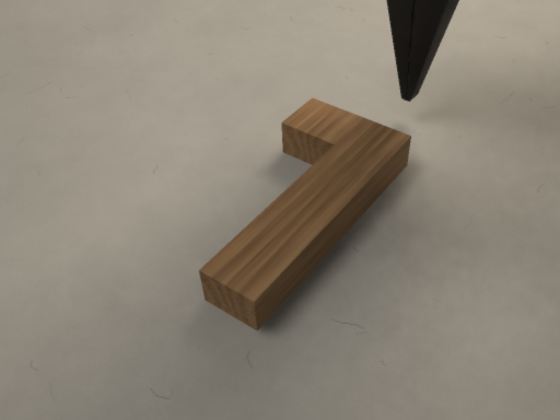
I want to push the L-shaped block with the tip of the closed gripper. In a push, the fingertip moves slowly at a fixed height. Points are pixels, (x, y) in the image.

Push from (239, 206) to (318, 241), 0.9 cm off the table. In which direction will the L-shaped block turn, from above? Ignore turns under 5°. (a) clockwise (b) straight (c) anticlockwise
c
